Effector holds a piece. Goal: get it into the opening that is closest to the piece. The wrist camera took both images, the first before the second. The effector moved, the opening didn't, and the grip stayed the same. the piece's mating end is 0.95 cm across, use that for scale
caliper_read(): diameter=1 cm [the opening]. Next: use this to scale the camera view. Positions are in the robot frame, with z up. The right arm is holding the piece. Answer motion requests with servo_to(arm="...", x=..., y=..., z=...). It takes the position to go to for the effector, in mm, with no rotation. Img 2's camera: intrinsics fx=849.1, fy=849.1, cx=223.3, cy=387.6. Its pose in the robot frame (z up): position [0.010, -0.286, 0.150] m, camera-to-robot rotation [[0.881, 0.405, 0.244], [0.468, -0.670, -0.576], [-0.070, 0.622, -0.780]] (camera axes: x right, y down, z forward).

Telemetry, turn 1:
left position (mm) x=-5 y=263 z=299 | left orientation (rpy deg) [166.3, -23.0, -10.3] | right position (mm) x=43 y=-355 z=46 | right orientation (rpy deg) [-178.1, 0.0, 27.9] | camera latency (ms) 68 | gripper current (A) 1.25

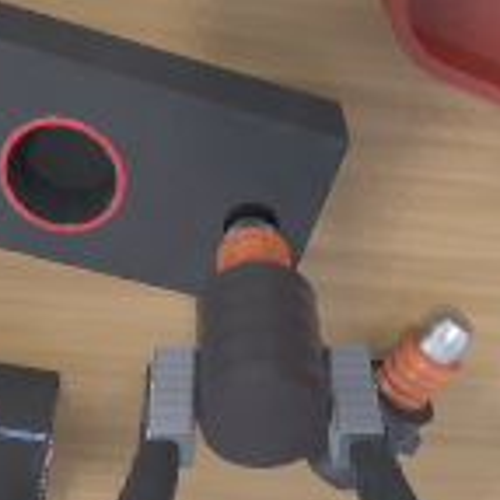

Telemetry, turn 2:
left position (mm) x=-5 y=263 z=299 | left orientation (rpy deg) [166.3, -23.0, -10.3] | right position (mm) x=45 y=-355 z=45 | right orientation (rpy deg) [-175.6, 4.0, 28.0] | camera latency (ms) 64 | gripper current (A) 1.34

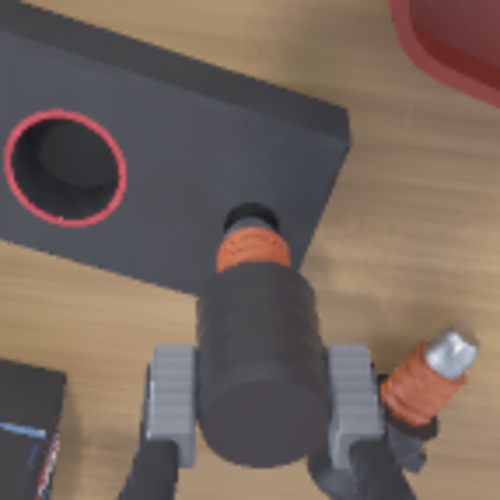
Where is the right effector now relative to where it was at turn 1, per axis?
x=2 y=0 z=-1
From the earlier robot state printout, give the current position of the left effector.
x=-5 y=263 z=299
